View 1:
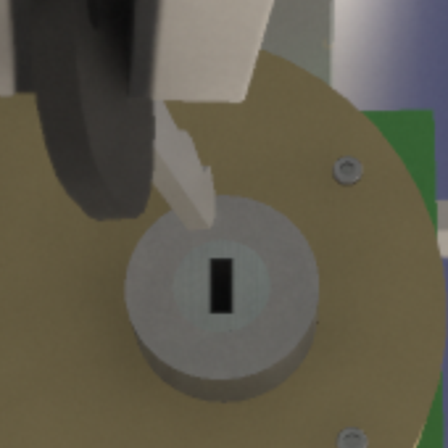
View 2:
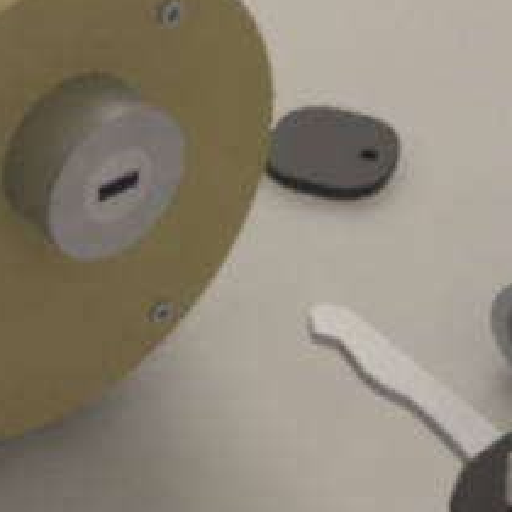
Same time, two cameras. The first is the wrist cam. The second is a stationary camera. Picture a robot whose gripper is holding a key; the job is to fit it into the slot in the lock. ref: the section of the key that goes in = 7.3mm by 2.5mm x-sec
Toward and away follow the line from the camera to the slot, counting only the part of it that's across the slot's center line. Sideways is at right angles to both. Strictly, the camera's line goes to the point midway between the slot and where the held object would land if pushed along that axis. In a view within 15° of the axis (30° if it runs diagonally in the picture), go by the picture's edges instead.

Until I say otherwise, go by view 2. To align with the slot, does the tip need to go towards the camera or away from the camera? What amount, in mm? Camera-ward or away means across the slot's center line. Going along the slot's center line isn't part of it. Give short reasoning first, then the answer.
View 2: tip at (314, 313), slot at (118, 186)
View 1: tip at (204, 205), slot at (221, 286)
Let g be the gap along the axis, d the offset away from view 2's camera, and s the offset downward in view 2
s ≈ -3.1 mm
In view 2 it looks 33.5 mm out along the axis: 0.78 g + 0.63 d = 33.5
In view 1 it looks -0.8 mm across the axis (right is positive): -0.84 d - 0.54 s = -0.8
Solving: g = 40.6 mm, d = 2.9 mm
Answer: Towards, 2.9 mm
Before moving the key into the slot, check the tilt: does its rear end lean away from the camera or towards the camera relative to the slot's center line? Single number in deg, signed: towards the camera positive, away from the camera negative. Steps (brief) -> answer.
Tip at (314, 313)
30 mm back along its center line: (471, 442)
If it were straight, that would be at (464, 429)
The difference has a component of 16.2 px away from the camera
At about 3.35 px/mm, that's 16.2 / 3.35 = 4.8 mm
Its rear end leans asin(4.8 / 30) = 9° that way, so its tip points towards the camera
Answer: -9
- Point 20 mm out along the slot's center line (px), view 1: (215, 234)
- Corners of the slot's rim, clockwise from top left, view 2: (97, 187), (138, 168), (138, 184), (97, 203)
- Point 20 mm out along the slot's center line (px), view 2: (200, 250)
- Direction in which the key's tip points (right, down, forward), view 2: [-0.65, -0.61, 0.46]
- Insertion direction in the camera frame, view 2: [-0.58, -0.55, 0.60]
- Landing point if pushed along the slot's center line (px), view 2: (139, 177)
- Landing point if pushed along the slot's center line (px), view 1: (219, 315)
